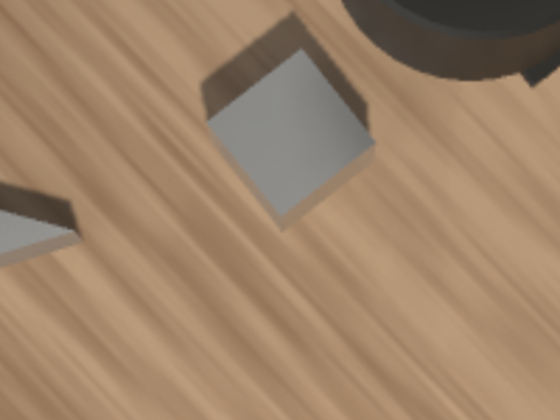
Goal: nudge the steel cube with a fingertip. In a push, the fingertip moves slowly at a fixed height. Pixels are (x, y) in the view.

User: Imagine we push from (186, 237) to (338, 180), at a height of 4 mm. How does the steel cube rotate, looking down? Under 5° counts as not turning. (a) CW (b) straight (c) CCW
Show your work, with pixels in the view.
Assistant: In the view, it goes mostly right.
The center of mass is at (291, 142). Projected to the push's height, it's at (292, 150).
The push's line passes below the center of mass.
Pushing right, below the center of mass, turns it counterclockwise.
Answer: c
